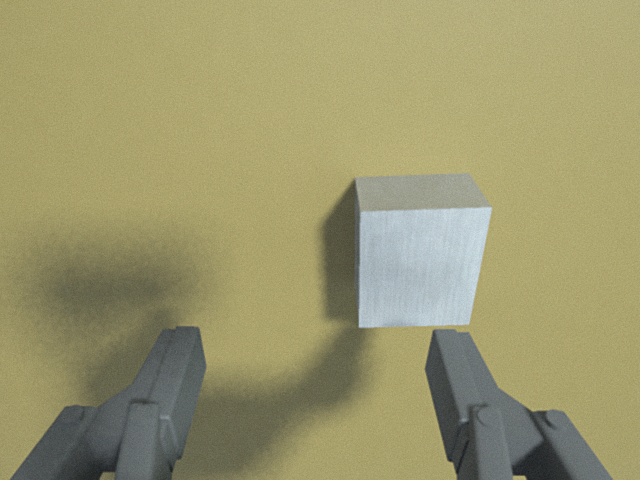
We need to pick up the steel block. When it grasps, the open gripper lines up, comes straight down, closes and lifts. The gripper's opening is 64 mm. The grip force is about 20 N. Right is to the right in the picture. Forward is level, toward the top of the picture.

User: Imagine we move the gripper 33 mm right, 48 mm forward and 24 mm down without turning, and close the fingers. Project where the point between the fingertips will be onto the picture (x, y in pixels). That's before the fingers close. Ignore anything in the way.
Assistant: (439, 156)

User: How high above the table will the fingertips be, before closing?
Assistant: 17 mm

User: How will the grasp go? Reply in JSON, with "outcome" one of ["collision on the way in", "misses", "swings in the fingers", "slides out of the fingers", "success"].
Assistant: {"outcome": "misses"}
